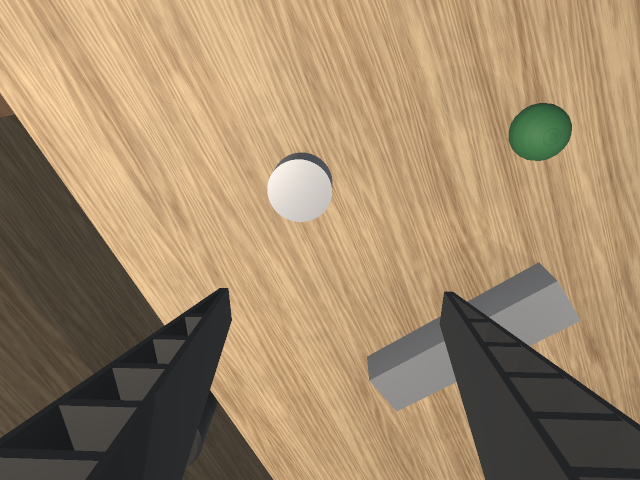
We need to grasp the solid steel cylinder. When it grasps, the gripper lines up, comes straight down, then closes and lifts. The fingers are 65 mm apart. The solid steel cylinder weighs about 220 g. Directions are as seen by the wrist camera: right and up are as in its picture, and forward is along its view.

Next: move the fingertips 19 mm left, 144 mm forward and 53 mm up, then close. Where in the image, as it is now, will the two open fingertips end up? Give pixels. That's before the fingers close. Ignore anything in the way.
[248, 190] and [346, 191]

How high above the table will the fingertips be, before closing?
14 mm

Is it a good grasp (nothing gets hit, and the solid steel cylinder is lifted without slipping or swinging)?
Yes
